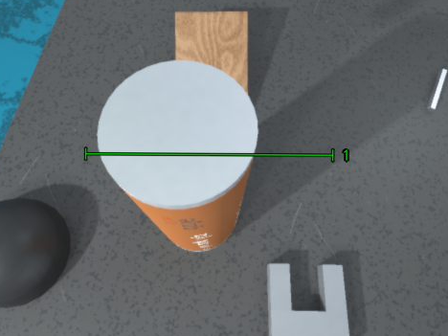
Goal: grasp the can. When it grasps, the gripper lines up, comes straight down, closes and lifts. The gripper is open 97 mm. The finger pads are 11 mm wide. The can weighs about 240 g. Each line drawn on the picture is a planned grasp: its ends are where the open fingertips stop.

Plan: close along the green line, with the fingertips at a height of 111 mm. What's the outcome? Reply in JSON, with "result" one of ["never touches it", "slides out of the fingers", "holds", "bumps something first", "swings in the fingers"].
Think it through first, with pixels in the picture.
Open fingertips: [85, 153] and [332, 155]
Way in: clear.
The fingers overlap it by 23 mm from their tips.
Width at the pads: 53 mm
Once gripped, the pads press on it about 5° from head-on.
Weight: about 240 g
Center of mass: [192, 184], 2 mm horizontally from the middle of where it's gripped
The pads can hold that.
Answer: {"result": "holds"}
